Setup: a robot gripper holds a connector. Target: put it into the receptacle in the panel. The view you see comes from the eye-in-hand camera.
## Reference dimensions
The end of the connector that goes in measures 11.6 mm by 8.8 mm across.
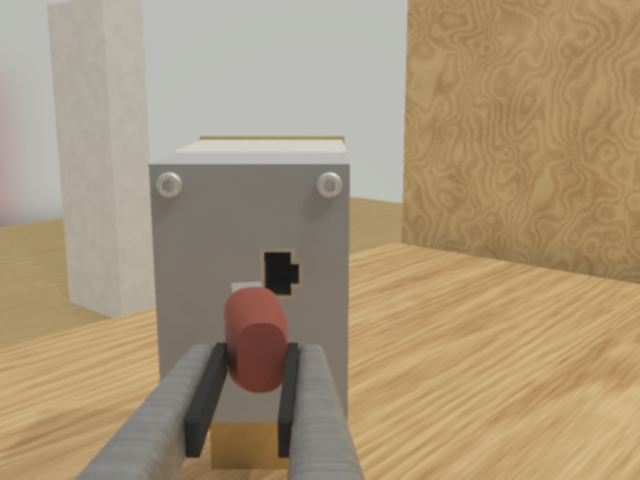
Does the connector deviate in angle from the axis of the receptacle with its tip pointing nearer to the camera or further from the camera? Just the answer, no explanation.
further
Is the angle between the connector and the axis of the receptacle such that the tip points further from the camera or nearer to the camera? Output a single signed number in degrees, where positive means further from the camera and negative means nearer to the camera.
3.3
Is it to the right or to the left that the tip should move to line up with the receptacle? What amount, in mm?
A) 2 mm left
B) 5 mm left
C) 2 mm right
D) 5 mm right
D
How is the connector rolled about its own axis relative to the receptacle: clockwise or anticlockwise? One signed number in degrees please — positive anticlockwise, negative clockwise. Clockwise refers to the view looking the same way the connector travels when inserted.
0.0
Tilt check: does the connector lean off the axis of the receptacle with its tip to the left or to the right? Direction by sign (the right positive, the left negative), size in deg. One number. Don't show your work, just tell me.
-10.1
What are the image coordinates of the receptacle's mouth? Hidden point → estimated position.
(277, 273)
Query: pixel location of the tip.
(246, 306)
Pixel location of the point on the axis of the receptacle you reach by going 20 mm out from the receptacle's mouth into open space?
(272, 294)
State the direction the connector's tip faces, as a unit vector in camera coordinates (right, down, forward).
[-0.18, -0.20, 0.96]
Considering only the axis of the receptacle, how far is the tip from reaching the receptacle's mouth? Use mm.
32 mm
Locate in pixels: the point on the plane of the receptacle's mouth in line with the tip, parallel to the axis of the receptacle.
(258, 271)
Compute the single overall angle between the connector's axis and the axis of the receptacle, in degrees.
10.6°
